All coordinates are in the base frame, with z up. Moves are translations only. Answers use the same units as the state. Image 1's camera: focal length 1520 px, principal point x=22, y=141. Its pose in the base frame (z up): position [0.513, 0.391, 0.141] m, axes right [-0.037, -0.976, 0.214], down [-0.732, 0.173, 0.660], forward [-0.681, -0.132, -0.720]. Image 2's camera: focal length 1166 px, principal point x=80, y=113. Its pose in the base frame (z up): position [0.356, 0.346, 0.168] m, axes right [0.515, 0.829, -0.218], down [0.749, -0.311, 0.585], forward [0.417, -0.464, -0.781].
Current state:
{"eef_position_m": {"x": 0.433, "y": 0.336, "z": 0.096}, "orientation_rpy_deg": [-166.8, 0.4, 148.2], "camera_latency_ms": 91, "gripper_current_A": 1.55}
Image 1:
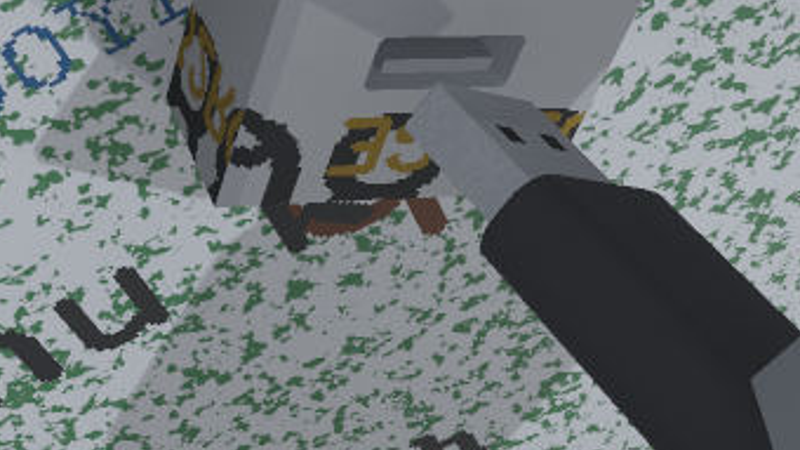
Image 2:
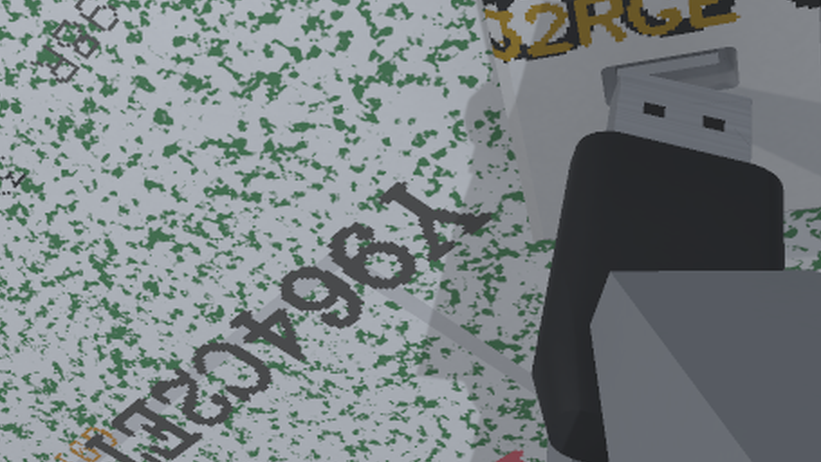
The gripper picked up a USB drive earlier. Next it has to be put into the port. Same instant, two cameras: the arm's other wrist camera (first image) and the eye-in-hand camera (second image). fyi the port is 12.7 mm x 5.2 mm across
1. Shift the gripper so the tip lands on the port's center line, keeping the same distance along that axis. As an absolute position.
{"x": 0.434, "y": 0.336, "z": 0.096}
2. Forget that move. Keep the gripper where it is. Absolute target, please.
{"x": 0.433, "y": 0.336, "z": 0.096}
